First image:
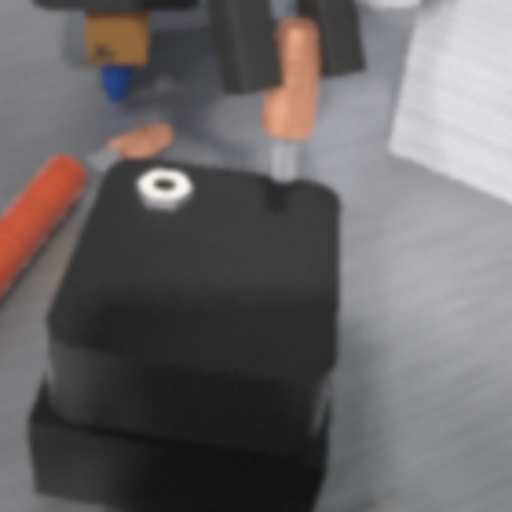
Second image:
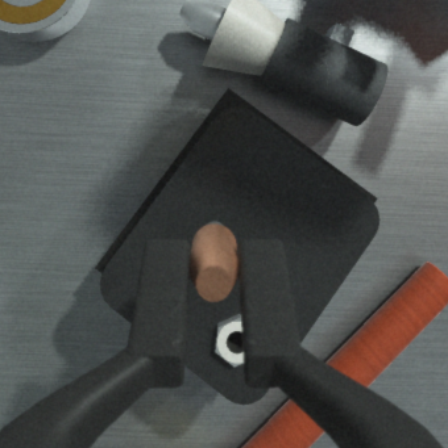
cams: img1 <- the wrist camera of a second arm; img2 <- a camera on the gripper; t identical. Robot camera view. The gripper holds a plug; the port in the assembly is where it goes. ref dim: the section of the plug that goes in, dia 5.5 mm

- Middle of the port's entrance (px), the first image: (164, 184)
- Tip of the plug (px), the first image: (281, 177)
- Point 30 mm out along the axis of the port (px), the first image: (171, 70)
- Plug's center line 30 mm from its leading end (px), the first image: (297, 34)
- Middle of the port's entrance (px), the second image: (237, 342)
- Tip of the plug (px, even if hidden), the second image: (214, 231)
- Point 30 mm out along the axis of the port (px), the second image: (243, 404)
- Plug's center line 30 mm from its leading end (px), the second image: (213, 279)
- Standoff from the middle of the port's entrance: 22.2 mm
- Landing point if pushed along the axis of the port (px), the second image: (214, 212)
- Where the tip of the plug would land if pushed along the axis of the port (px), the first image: (268, 265)
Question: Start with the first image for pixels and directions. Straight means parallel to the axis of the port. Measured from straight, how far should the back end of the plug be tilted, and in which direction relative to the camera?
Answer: 2°, toward the camera
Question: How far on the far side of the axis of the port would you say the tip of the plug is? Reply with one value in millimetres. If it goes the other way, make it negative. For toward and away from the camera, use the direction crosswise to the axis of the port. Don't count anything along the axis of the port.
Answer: -26.3
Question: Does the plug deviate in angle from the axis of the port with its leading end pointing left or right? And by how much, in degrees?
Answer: Right, 1 degree
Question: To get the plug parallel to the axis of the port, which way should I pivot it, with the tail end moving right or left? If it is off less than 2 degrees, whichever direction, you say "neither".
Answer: neither
